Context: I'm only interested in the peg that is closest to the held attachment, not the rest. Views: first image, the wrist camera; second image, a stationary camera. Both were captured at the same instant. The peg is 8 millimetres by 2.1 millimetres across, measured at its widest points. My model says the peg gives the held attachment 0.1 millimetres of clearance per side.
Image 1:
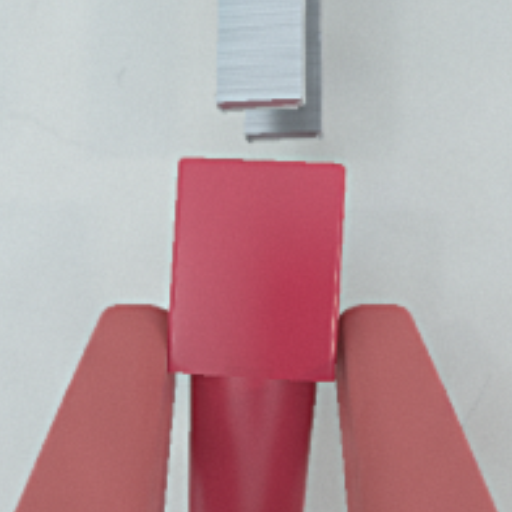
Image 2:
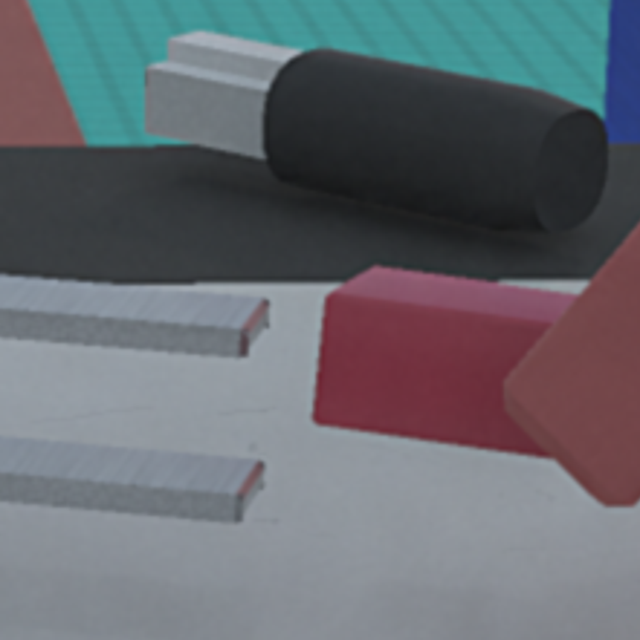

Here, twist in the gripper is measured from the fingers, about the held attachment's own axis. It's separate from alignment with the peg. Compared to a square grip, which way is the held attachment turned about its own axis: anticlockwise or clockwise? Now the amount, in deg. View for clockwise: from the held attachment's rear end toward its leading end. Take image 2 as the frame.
Anticlockwise, 5°
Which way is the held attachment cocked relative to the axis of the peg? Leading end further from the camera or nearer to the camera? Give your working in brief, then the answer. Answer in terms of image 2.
Leading end at (342, 343)
10 mm back along its center line: (488, 364)
If it were straight, that would be at (490, 356)
The difference has a component of 0.8 px nearer to the camera
At about 2.0 px/mm, that's 0.8 / 2.0 = 0.4 mm
Its rear end leans asin(0.4 / 10) = 2° that way, so its leading end points further from the camera
Answer: Further
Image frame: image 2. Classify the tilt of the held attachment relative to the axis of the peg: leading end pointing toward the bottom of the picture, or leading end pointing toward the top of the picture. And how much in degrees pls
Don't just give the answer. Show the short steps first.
Leading end at (342, 343)
10 mm back along its center line: (488, 364)
If it were straight, that would be at (490, 356)
The difference has a component of 8.2 px toward the bottom of the picture
At about 15.03 px/mm, that's 8.2 / 15.03 = 0.5 mm
Its rear end leans asin(0.5 / 10) = 3° that way, so its leading end points toward the top of the picture
Answer: Up, 3°
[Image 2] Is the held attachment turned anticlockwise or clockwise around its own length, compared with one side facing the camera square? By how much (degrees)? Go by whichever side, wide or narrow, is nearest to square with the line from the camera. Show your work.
Across its leading end, its midline runs from (334, 409) to (349, 278)
Square to the camera, that would run from (332, 410) to (351, 277)
So it's rolled about 10° anticlockwise
Answer: Anticlockwise, 10°
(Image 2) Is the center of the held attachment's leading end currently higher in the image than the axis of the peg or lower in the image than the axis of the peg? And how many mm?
Lower, 0.6 mm
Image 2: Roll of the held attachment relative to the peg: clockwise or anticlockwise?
Clockwise
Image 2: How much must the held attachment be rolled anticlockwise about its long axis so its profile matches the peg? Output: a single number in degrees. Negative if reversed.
+7
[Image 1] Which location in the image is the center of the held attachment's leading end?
(265, 168)
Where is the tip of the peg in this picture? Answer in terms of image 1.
(260, 108)
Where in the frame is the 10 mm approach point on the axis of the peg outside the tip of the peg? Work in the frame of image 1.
(259, 213)
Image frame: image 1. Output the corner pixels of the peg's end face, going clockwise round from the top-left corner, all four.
(216, 107), (300, 103), (304, 109), (221, 113)
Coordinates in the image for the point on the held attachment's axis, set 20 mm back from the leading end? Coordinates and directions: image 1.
(252, 384)
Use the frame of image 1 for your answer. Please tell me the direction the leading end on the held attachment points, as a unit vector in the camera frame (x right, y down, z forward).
[0.06, -1.00, 0.00]
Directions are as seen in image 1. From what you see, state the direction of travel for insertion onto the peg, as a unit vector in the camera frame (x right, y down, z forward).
[0.01, -1.00, 0.05]
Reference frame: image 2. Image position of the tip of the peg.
(259, 328)
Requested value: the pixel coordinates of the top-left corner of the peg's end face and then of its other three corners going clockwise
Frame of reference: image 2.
(271, 298), (270, 326), (246, 358), (247, 329)
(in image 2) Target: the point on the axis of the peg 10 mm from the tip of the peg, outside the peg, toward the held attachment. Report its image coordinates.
(406, 340)
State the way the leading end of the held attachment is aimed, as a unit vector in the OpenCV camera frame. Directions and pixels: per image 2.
[-0.96, -0.14, 0.26]
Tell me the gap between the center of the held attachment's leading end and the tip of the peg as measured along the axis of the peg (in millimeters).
5.6 mm
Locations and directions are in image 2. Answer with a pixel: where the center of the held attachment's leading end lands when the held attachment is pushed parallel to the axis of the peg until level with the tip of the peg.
(259, 336)
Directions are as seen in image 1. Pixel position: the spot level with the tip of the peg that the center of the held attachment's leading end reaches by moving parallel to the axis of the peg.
(265, 110)
